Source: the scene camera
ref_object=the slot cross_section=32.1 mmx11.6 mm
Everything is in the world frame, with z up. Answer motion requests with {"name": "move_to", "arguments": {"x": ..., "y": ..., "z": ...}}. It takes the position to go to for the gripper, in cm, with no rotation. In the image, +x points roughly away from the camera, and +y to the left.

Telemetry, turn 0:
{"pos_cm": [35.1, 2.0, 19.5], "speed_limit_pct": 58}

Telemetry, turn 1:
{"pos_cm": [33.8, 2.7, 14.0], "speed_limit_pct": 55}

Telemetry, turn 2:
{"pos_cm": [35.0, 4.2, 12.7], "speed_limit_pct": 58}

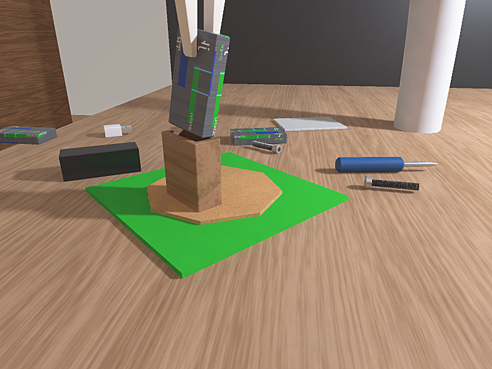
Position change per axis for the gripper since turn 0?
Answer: [-0.1, 2.2, -6.8]
